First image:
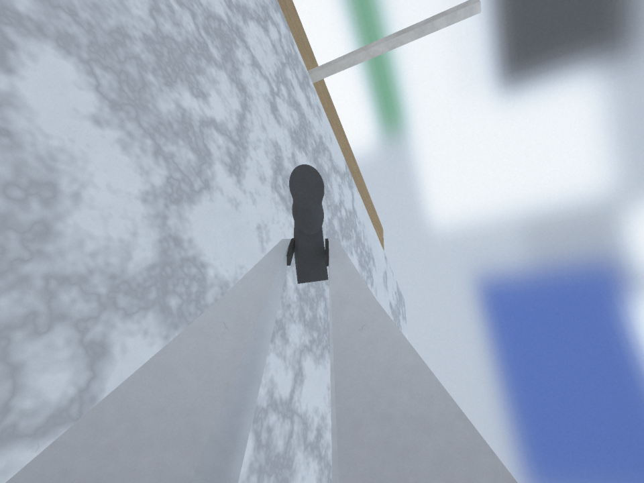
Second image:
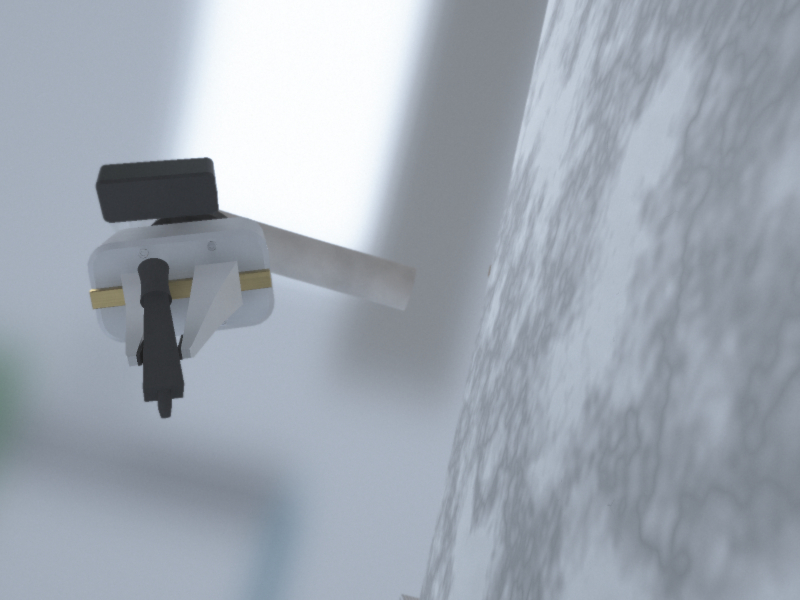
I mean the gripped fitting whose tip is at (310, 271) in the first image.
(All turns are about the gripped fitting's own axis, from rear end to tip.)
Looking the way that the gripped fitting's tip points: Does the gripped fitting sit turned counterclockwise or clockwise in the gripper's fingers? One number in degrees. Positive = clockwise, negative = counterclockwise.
-9.4

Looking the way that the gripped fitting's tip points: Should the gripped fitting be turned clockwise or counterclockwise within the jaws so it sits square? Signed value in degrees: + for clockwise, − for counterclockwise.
9.4

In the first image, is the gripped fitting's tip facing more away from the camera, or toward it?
away
